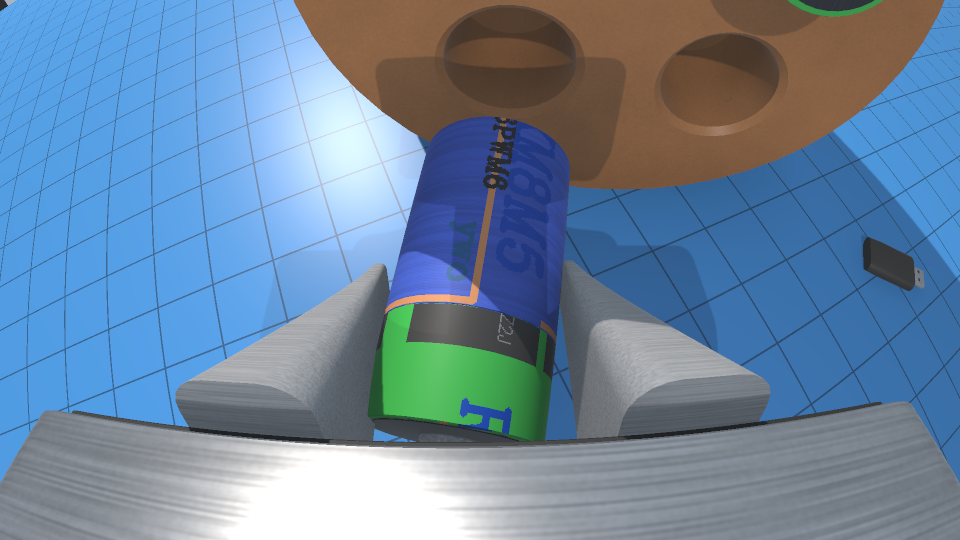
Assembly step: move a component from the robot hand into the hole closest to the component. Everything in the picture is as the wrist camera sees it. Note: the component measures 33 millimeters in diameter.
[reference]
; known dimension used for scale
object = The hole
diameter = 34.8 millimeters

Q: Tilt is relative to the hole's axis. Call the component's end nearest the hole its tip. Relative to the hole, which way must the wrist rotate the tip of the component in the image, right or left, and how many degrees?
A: Left, 5 degrees

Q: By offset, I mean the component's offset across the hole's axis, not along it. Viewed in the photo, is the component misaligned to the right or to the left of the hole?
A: Left

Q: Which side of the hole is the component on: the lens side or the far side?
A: the far side
